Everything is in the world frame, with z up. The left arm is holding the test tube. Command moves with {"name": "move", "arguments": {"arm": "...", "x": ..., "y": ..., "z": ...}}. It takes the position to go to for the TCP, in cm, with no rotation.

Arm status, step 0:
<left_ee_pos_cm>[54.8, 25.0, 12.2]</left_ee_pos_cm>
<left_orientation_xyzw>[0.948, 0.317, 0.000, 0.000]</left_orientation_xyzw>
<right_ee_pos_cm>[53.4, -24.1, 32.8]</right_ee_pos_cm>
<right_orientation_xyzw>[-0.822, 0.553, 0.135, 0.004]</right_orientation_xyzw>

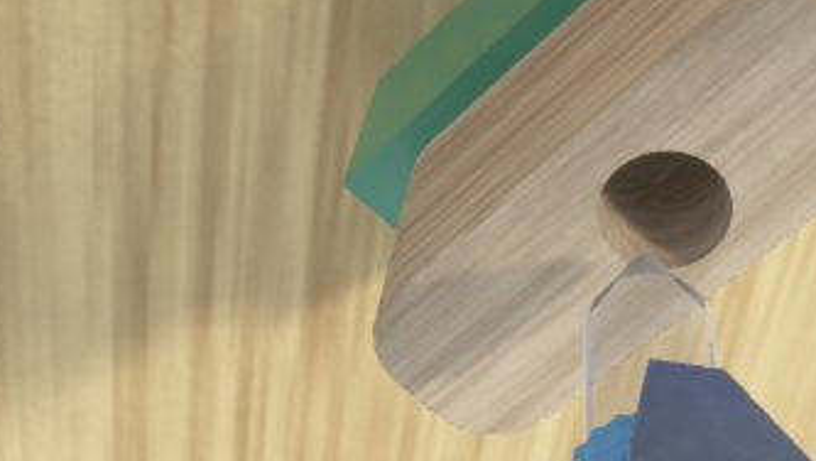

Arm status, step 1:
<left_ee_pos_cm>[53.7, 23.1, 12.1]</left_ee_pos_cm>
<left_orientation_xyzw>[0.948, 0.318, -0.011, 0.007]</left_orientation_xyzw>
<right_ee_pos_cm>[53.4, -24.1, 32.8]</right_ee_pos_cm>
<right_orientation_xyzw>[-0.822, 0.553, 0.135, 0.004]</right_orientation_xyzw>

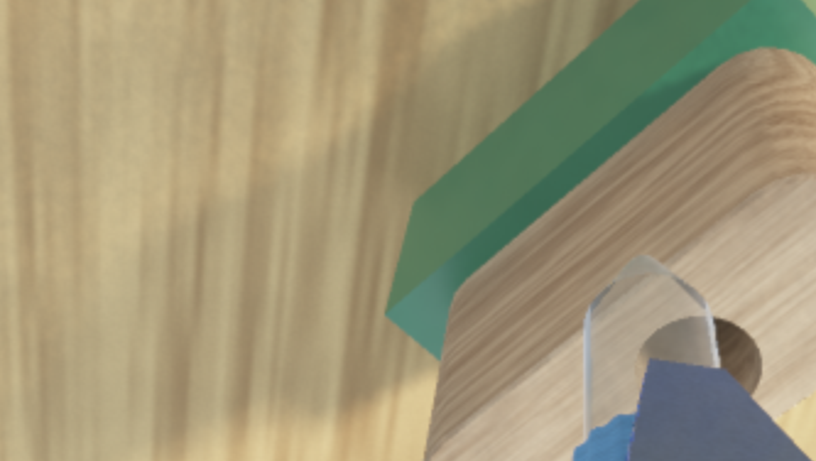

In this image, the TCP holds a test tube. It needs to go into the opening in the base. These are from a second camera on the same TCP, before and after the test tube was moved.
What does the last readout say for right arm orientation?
[-0.822, 0.553, 0.135, 0.004]
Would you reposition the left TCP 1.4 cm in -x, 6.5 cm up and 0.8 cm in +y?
{"name": "move", "arguments": {"arm": "left", "x": 52.3, "y": 23.9, "z": 18.6}}
